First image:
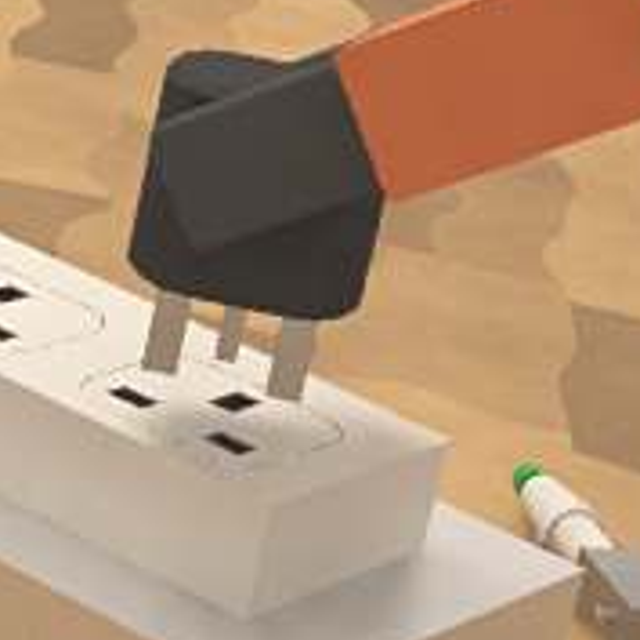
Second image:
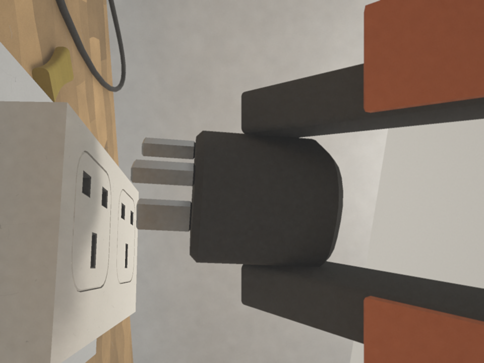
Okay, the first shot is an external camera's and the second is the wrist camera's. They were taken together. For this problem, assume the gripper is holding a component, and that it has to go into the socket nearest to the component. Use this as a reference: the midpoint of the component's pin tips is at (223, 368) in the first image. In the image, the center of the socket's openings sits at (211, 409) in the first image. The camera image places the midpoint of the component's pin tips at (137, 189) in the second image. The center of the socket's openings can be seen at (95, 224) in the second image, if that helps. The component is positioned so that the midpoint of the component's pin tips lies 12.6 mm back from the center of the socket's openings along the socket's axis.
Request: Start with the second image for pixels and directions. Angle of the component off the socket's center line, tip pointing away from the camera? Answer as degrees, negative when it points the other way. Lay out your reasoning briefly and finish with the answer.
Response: If it were straight, the component would be seen about 82° from end-on
It's seen about 84° from end-on
Its rear end leans 84 - 82 = 2° away from the camera, so its tip points toward the camera
=> -2

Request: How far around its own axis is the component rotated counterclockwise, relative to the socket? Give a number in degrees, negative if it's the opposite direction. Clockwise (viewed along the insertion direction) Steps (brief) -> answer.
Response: Across its tip, its midline runs from (136, 226) to (138, 150)
Matched to the socket, that would run from (133, 230) to (140, 150)
So it's rolled about 32° counterclockwise
=> +32

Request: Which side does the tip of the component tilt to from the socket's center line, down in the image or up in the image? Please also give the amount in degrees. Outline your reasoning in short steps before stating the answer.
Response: Tip at (137, 189)
50 mm back along its center line: (309, 199)
If it were straight, that would be at (310, 188)
The difference has a component of 10.2 px down in the image
At about 3.38 px/mm, that's 10.2 / 3.38 = 3.0 mm
Its rear end leans asin(3.0 / 50) = 3° that way, so its tip points up in the image
=> Up, 3 degrees

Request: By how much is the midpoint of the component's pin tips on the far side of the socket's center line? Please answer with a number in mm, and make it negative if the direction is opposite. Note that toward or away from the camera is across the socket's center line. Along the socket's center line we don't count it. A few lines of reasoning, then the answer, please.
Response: The second image: tip at (137, 189), socket at (95, 224)
The first image: tip at (223, 368), socket at (211, 409)
Let g be the gap along the axis, d the offset away from the second image's camera, and s the offset downward in the second image
s ≈ -9.7 mm
In the second image it looks 11.1 mm out along the axis: 0.97 g + 0.23 d + 0.01 s = 11.1
In the first image it looks 0.4 mm across the axis (right is positive): -0.92 d + 0.39 s = 0.4
Solving: g = 12.6 mm, d = -4.5 mm
=> -4.5

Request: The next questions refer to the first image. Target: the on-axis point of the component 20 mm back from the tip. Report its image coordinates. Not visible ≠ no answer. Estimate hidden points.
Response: (247, 261)

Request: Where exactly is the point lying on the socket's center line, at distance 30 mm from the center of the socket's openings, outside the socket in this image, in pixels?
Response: (246, 257)

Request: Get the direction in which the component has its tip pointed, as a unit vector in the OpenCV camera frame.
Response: [-0.15, 0.93, 0.34]

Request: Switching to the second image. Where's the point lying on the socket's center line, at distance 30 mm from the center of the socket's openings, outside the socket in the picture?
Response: (199, 222)

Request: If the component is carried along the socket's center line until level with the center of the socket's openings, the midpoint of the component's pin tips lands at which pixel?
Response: (91, 189)

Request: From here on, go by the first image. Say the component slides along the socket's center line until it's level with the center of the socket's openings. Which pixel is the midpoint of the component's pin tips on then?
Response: (208, 432)

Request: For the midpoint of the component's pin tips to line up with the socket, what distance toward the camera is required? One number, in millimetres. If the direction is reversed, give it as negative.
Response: -10.8

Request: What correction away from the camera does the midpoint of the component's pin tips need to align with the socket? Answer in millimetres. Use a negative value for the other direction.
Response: +10.8
